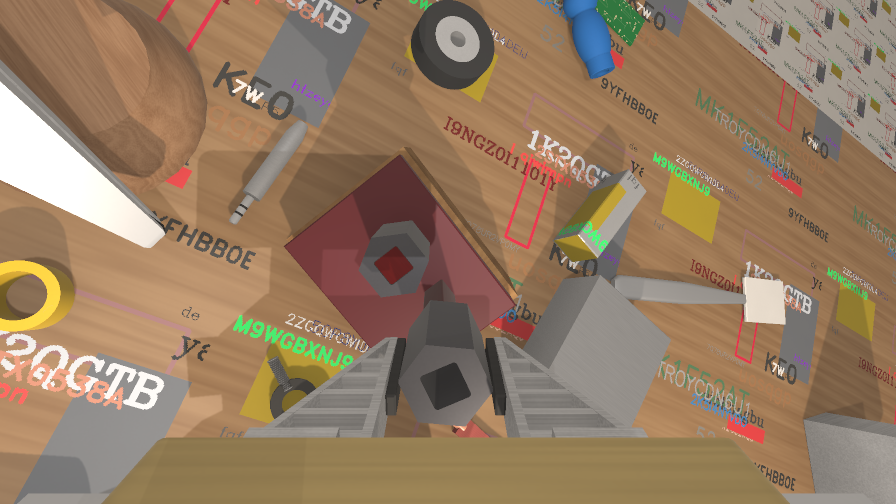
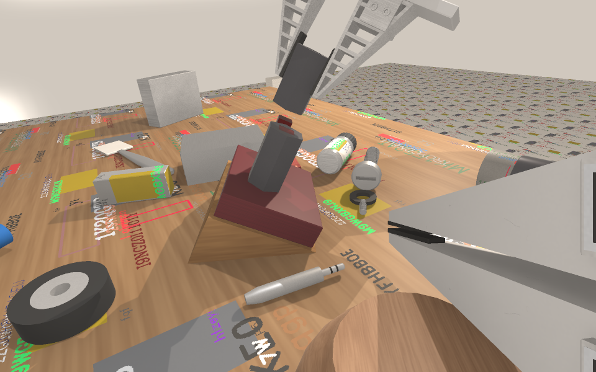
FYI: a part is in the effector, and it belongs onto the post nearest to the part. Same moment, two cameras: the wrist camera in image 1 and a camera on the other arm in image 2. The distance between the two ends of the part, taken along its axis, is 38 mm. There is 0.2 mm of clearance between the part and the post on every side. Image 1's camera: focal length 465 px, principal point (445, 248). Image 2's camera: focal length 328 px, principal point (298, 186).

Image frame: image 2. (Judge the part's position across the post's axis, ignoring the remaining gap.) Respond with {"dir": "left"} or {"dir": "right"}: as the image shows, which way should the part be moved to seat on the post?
{"dir": "right"}
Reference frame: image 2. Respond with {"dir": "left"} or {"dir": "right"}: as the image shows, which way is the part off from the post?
{"dir": "left"}
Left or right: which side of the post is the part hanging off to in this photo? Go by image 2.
left
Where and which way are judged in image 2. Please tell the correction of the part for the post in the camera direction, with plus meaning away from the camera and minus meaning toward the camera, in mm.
-1 mm
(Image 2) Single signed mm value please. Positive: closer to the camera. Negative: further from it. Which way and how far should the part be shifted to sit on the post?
1
